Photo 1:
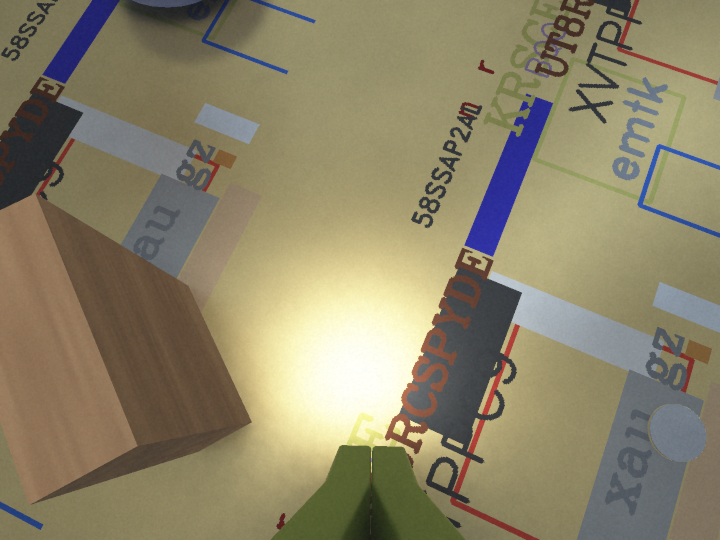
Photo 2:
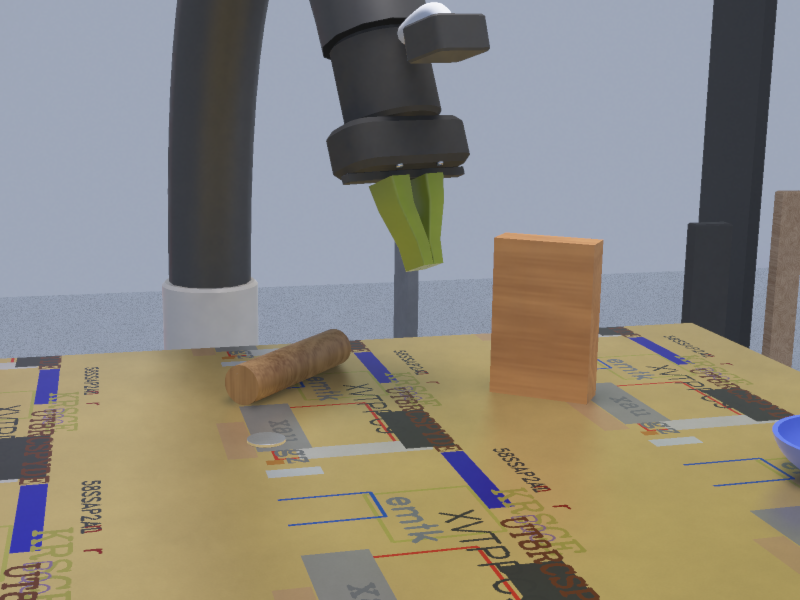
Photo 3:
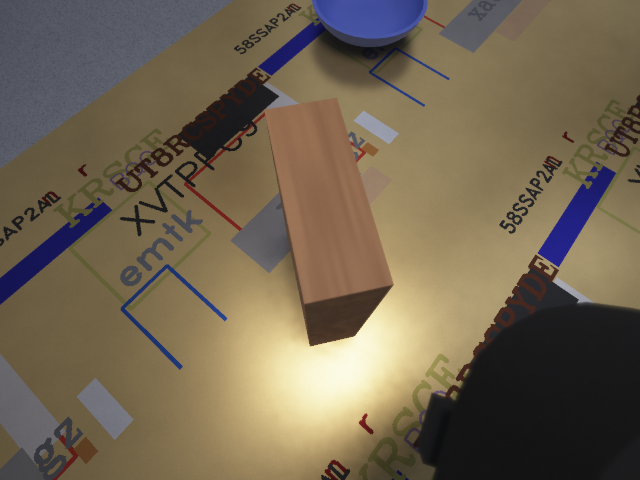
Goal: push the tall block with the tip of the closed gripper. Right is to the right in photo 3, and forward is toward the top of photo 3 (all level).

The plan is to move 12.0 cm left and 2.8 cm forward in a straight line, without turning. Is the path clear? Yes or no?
No
